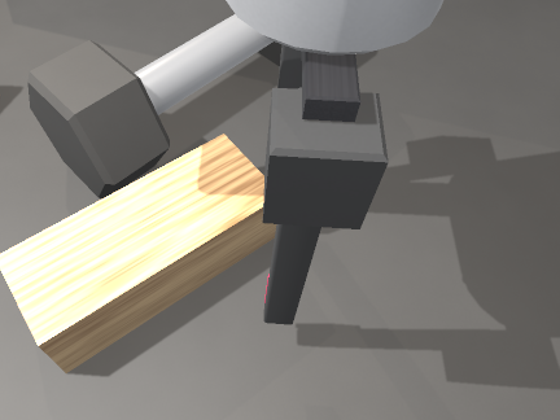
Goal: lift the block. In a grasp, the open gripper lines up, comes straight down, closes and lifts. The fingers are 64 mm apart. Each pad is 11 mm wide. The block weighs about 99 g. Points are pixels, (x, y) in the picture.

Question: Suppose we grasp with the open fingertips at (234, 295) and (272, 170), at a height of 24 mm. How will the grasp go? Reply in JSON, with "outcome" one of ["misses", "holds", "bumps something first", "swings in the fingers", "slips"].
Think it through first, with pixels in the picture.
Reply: Way in: clear.
The fingers overlap it by 11 mm from their tips.
They meet a corner or a slope.
That's too steep for friction to hold.
Answer: {"outcome": "slips"}
